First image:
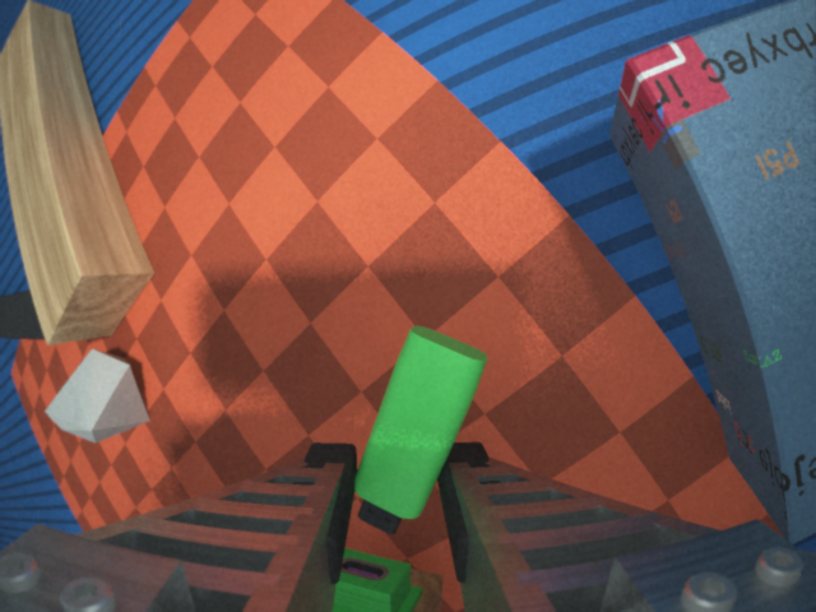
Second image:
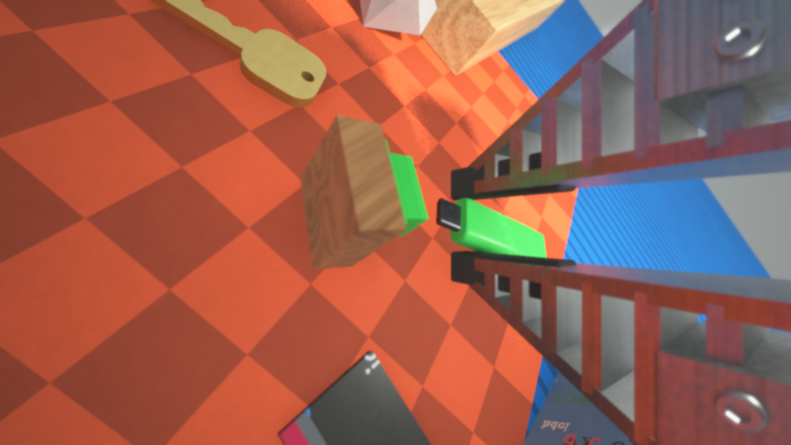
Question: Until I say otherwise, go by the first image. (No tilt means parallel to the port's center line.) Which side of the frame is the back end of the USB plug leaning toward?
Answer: Right

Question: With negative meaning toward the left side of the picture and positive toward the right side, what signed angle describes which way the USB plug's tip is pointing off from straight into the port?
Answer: -18°

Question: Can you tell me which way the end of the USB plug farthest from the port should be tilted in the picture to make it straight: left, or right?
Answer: Left

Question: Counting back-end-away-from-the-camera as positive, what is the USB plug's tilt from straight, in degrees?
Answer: -10 degrees

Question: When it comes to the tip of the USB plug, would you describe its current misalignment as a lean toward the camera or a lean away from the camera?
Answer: Away

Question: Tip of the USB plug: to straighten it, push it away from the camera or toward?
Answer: Toward

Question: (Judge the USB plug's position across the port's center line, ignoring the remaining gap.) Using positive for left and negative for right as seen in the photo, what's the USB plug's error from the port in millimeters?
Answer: -3 mm

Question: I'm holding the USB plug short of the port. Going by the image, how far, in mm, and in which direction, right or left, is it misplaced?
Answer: 3 mm, right

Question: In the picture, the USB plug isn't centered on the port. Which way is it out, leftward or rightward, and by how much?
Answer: Rightward, 3 mm

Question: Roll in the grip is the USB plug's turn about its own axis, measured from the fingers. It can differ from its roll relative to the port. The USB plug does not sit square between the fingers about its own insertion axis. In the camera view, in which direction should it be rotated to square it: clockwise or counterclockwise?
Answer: Counterclockwise

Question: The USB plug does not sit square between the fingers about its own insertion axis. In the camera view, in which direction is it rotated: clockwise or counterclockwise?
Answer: Clockwise

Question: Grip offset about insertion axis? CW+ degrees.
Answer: +22°
